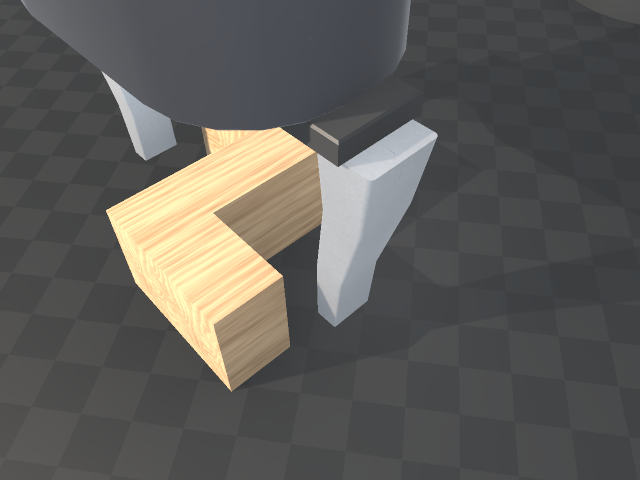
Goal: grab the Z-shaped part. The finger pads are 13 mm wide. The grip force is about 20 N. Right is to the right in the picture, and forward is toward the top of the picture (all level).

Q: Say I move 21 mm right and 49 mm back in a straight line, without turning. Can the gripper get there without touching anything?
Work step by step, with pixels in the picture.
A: Path of the gripper's tip: (237, 216) to (300, 352)
Height above the table: 13 mm to 13 mm
After 36 mm, a finger hits the Z-shaped part at (171, 228).
Answer: No.
